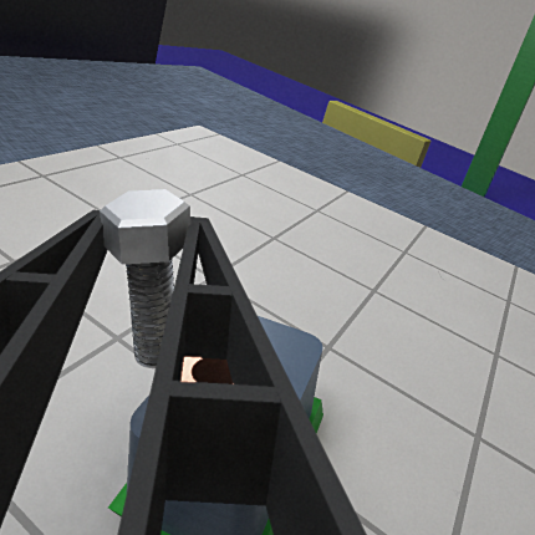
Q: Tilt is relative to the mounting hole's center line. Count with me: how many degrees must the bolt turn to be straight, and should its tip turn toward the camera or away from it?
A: 3 degrees, toward the camera.

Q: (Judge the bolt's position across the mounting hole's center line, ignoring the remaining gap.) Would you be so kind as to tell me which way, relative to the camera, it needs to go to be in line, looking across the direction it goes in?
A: Away from the camera

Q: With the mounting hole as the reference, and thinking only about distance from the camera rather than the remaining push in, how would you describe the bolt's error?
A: Closer to the camera than the target

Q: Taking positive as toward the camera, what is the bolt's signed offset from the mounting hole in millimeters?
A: +0.8 mm

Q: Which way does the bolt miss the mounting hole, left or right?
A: left

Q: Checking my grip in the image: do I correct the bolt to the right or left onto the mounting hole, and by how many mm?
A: Right, 13.6 mm

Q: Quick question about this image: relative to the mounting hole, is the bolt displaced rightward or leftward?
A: It's displaced leftward.

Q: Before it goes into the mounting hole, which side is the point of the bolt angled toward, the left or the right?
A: It's angled toward the right.

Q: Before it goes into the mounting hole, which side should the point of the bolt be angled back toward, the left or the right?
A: It should be angled back toward the left.

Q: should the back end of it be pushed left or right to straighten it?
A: right
